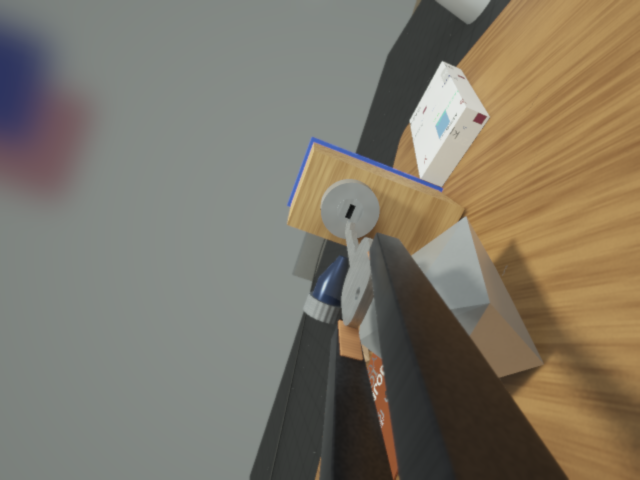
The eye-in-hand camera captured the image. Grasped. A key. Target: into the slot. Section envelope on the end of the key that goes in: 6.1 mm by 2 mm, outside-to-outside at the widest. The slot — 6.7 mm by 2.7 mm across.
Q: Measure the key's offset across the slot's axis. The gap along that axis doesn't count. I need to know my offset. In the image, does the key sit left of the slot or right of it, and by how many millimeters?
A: Left of it, 1.9 mm

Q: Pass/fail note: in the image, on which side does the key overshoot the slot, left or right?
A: Left

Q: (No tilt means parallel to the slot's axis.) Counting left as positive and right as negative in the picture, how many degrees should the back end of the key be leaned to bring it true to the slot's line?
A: -3°

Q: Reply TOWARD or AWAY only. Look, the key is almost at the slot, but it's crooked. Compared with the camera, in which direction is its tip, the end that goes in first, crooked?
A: TOWARD
